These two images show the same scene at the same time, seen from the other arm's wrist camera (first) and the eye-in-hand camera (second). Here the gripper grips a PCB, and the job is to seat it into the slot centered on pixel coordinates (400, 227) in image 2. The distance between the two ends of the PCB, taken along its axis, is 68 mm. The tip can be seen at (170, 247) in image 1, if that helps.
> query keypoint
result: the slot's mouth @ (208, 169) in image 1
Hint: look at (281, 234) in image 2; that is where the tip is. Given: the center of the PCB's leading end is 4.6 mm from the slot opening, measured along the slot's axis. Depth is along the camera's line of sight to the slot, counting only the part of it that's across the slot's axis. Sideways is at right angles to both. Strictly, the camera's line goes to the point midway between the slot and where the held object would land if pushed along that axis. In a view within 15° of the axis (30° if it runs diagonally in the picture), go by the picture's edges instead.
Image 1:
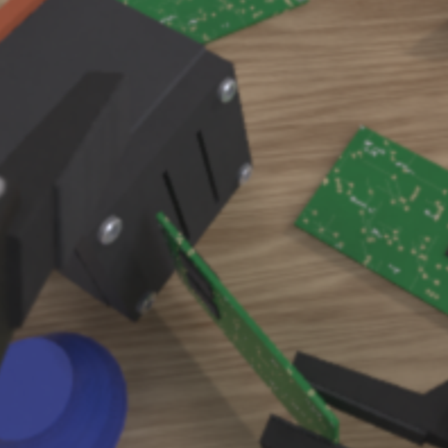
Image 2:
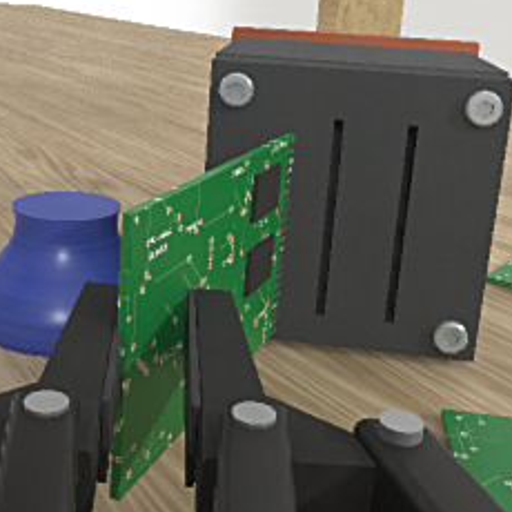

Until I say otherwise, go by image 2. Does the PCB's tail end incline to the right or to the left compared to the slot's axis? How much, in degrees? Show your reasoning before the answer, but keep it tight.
Tip at (281, 234)
50 mm back along its center line: (176, 319)
If it were straight, that would be at (262, 333)
The difference has a component of 86.9 px to the left
At about 6.66 px/mm, that's 86.9 / 6.66 = 13.0 mm
Its tail end leans asin(13.0 / 50) = 15° that way, so its tip points to the right
So: 15° left
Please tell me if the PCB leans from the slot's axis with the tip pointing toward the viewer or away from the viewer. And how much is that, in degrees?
2° away
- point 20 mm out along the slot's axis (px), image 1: (265, 202)
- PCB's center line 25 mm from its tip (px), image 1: (226, 314)
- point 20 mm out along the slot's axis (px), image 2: (409, 258)
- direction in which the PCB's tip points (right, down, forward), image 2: [0.42, -0.22, 0.88]
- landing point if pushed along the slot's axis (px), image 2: (282, 228)
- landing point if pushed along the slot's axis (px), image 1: (157, 239)
